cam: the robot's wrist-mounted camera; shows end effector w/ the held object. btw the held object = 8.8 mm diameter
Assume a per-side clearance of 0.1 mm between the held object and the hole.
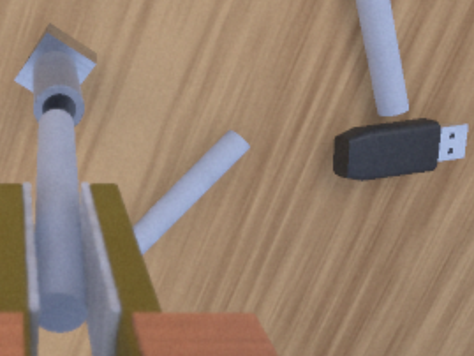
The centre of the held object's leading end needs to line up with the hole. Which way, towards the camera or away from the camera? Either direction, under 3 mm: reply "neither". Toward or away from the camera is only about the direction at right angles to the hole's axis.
neither

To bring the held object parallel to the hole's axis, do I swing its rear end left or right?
right

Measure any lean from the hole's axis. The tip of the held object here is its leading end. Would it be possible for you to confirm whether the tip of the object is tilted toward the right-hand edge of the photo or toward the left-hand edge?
It is tilted toward the right-hand edge.

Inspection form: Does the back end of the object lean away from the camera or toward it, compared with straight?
The back end leans 2° away from the camera.
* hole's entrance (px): (58, 109)
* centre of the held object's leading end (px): (56, 125)
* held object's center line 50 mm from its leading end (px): (58, 255)
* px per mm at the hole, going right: 3.8
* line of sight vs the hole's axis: 24°
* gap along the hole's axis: 11 mm
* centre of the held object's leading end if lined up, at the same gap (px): (60, 126)
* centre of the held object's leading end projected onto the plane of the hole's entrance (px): (54, 108)
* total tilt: 3°
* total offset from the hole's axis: 1 mm
